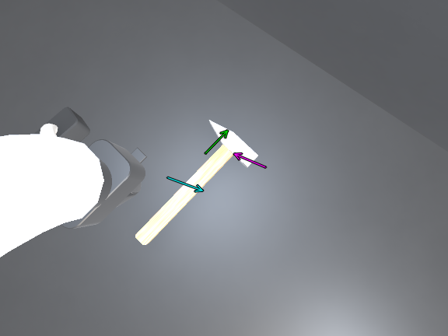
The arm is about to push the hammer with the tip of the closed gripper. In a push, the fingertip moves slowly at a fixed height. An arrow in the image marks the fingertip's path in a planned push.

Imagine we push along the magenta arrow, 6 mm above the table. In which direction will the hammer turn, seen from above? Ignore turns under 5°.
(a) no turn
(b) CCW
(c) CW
a
